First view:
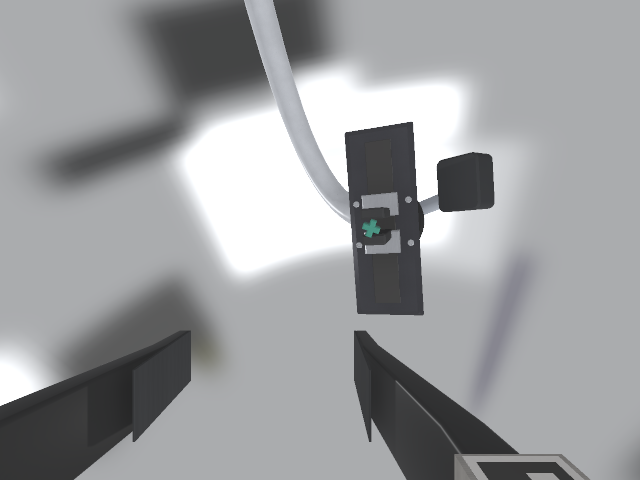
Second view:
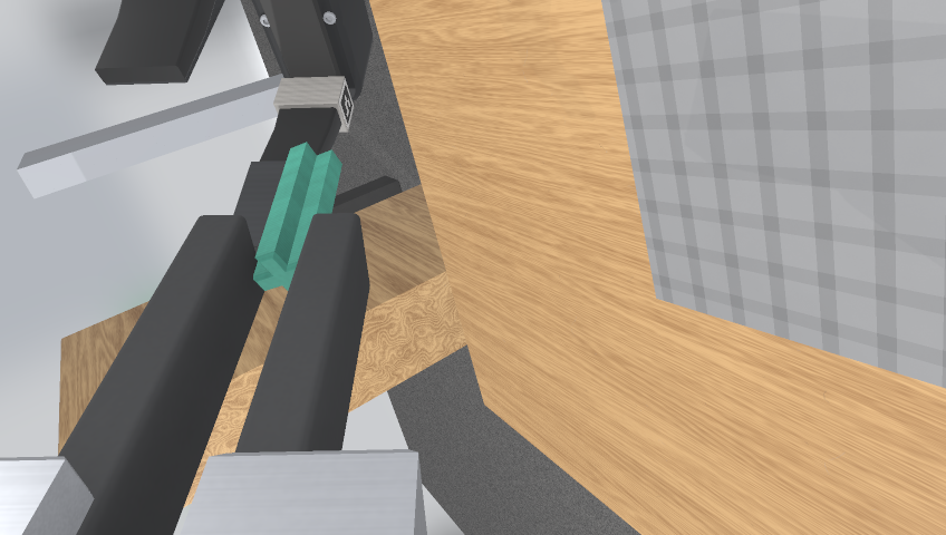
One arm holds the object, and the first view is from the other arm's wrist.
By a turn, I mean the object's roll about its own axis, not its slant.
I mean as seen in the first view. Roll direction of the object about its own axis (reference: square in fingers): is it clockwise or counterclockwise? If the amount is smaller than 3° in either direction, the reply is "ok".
Clockwise
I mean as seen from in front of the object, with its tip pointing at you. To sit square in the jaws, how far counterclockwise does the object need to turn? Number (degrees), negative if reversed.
22.8
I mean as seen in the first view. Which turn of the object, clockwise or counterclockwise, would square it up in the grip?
Counterclockwise
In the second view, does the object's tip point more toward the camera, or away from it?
Away
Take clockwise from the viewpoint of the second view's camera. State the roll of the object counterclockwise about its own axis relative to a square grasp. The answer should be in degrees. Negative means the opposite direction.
22.8
